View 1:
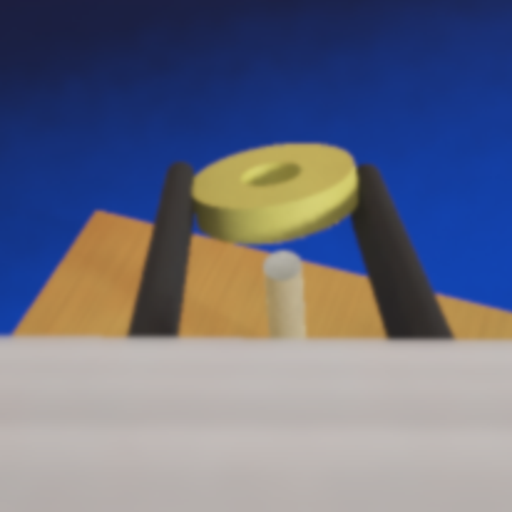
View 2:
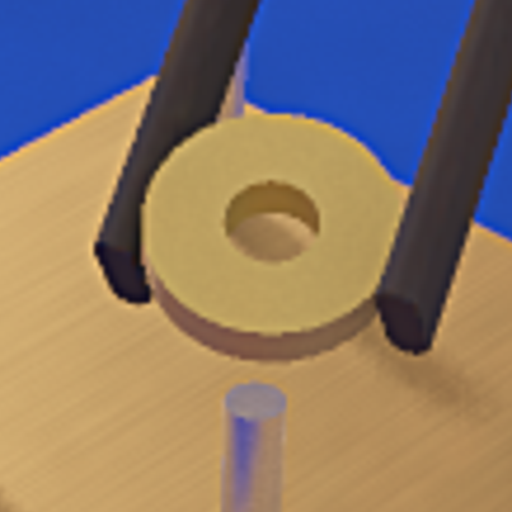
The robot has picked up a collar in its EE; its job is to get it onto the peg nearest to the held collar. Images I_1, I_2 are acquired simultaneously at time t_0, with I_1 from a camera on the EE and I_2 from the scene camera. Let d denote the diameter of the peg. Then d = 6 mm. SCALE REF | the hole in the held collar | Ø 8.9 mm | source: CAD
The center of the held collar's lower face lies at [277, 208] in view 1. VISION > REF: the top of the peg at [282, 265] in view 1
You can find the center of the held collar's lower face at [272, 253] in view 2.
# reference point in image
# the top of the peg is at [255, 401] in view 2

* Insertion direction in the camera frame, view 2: [-0.07, 0.81, 0.59]
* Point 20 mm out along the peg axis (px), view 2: [263, 225]
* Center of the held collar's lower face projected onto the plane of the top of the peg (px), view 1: [282, 278]
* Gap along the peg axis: 15.3 mm
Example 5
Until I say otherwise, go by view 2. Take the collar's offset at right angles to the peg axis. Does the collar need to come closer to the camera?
Yes.
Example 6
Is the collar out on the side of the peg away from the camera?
Yes
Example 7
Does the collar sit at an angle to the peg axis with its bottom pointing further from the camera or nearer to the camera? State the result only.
Further
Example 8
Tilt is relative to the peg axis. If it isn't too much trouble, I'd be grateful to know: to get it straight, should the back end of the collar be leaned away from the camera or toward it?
Away
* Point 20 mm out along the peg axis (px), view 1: [276, 173]
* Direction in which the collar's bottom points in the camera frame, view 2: [-0.05, 0.51, 0.86]
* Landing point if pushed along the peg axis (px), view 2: [266, 386]
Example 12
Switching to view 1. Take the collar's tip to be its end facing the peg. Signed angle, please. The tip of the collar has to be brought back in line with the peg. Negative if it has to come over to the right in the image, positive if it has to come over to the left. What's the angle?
5°
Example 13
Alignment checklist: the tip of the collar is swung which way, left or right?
right
